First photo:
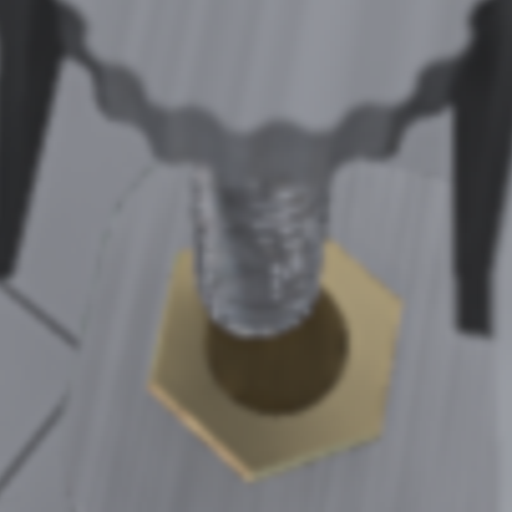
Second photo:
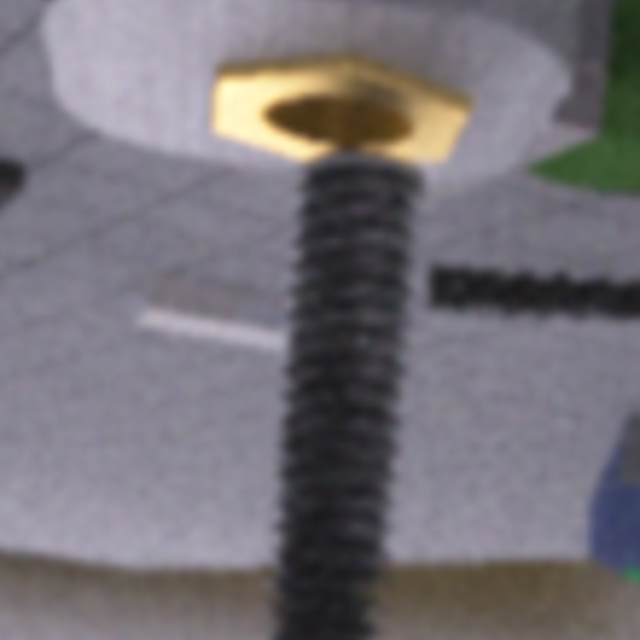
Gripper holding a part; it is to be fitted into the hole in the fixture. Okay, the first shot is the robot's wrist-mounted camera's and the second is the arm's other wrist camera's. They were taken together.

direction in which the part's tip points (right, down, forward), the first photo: [-0.01, 0.51, 0.86]
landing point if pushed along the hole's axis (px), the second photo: [363, 146]

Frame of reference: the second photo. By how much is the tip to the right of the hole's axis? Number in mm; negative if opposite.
2.1
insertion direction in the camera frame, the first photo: [-0.03, 0.51, 0.86]
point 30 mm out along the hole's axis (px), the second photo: [292, 533]

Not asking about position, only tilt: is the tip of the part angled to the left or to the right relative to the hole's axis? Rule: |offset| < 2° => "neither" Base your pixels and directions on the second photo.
neither
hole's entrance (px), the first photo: [276, 341]
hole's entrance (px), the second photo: [337, 122]
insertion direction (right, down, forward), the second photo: [0.11, -0.99, 0.02]

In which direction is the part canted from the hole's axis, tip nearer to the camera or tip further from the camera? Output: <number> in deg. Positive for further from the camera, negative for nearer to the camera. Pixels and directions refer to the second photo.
0

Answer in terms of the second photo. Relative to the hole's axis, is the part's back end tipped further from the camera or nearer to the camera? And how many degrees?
0°

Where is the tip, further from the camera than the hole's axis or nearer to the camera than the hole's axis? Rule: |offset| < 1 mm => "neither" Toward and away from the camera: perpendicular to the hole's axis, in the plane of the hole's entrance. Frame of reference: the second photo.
further
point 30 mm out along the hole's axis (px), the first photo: [297, 226]
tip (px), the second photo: [361, 169]
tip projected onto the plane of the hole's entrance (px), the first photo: [256, 280]
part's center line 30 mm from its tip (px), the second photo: [328, 566]
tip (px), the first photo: [257, 274]

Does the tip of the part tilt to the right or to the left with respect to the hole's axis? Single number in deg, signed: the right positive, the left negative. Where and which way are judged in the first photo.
1

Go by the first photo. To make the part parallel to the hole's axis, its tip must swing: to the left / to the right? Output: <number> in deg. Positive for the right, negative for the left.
-1

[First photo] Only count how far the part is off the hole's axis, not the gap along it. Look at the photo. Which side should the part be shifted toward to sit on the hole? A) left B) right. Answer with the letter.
B

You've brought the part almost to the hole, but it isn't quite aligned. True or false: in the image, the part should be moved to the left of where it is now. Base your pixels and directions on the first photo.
False
